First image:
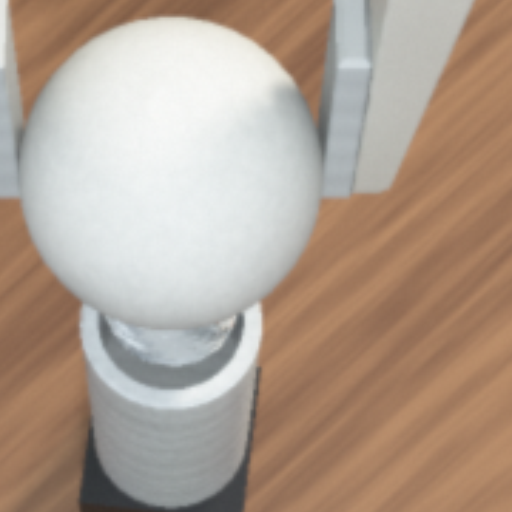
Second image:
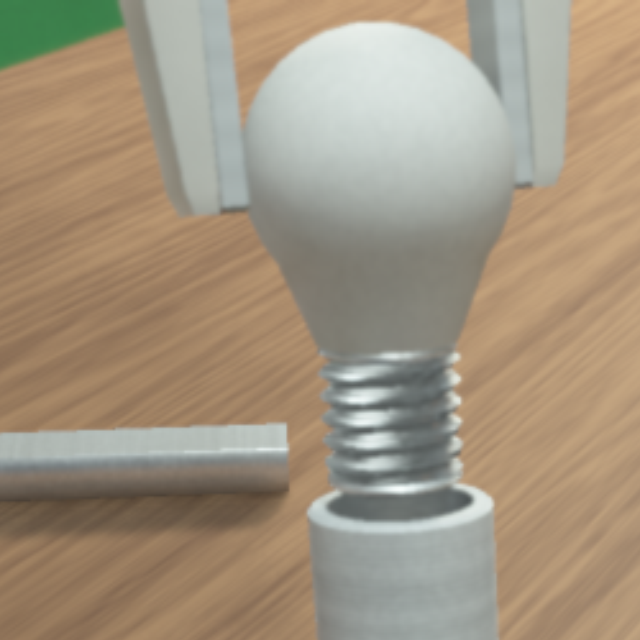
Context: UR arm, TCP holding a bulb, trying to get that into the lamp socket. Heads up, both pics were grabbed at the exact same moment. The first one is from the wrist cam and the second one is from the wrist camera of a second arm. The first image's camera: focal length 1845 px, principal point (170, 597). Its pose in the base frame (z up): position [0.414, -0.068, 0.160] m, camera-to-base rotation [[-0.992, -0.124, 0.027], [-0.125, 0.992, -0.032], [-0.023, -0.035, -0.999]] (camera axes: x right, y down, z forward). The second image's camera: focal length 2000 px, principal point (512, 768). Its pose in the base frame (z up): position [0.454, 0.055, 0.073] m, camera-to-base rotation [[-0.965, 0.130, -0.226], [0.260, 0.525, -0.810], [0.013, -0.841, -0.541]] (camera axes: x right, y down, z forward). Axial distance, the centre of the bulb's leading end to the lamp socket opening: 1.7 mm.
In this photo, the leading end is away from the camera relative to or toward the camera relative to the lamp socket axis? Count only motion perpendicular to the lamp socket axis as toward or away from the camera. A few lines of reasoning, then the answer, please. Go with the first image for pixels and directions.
The first image: leading end at (170, 303), lamp socket at (171, 320)
The second image: leading end at (395, 480), lamp socket at (400, 502)
Let g be the gap along the axis, d the offset away from the first image's camera, and s the offset to the right in the first image
s ≈ 0.0 mm
In the first image it looks 1.5 mm out along the axis: 0.36 g + 0.93 d = 1.5
In the second image it looks 1.9 mm out along the axis: 0.97 g + 0.24 d + 0.08 s = 1.9
Solving: g = 1.7 mm, d = 0.9 mm
=> away
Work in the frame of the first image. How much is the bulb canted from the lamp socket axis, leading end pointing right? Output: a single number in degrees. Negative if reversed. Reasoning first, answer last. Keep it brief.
Leading end at (170, 303)
30 mm back along its center line: (170, 150)
If it were straight, that would be at (171, 143)
The difference has a component of 0.3 px left
At about 14.16 px/mm, that's 0.3 / 14.16 = 0.0 mm
Its rear end leans asin(0.0 / 30) = 0° that way
=> 0
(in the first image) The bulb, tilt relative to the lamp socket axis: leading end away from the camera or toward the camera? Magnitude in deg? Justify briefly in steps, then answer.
Leading end at (170, 303)
30 mm back along its center line: (170, 150)
If it were straight, that would be at (171, 143)
The difference has a component of 7.2 px toward the camera
At about 13.05 px/mm, that's 7.2 / 13.05 = 0.6 mm
Its rear end leans asin(0.6 / 30) = 1° that way, so its leading end points away from the camera
=> away, 1 degree
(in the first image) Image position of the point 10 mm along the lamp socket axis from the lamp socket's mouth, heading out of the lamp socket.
(171, 275)
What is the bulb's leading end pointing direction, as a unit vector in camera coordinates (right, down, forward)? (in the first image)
[0.00, 0.20, 0.98]
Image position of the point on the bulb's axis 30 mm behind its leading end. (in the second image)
(375, 113)
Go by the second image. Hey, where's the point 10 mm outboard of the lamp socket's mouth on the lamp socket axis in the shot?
(393, 385)
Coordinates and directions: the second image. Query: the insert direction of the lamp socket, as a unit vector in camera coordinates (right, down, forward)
[0.04, 0.92, 0.38]
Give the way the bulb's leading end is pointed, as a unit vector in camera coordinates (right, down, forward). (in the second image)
[0.03, 0.92, 0.40]
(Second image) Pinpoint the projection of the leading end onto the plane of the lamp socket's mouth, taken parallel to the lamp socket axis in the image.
(396, 500)
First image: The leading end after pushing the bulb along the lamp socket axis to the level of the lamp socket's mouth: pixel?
(170, 310)
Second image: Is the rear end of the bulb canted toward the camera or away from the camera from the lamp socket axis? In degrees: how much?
toward, 1 degree
